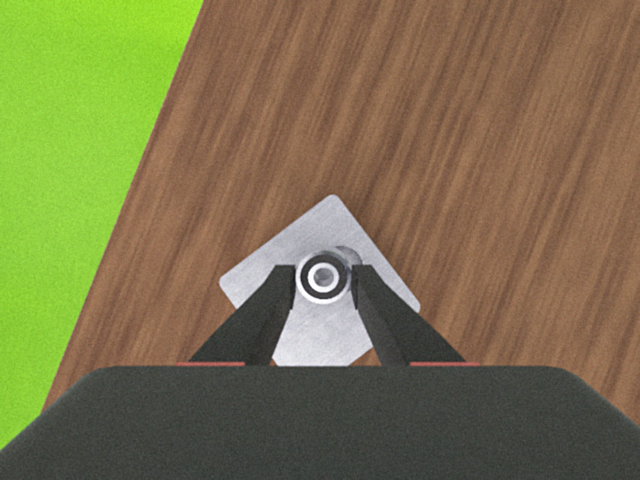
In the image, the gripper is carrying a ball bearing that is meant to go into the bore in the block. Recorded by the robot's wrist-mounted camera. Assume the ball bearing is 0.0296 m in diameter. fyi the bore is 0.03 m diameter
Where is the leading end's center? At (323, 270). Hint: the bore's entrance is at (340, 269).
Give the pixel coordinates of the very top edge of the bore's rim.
(340, 245)

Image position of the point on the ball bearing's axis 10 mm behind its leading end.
(323, 276)

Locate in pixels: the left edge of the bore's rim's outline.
(316, 269)

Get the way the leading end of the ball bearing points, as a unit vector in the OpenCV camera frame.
[0.00, -0.20, 0.98]

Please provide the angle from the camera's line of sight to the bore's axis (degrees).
2°

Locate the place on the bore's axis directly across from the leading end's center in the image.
(341, 271)

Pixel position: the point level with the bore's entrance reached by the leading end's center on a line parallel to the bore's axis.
(324, 268)

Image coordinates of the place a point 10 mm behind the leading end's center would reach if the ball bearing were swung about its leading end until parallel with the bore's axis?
(322, 271)

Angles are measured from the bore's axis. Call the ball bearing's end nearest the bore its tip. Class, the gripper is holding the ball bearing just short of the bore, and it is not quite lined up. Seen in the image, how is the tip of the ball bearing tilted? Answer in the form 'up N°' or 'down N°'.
up 14°

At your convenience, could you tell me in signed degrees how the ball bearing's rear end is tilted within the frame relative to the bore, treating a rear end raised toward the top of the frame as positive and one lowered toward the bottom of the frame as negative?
-14°
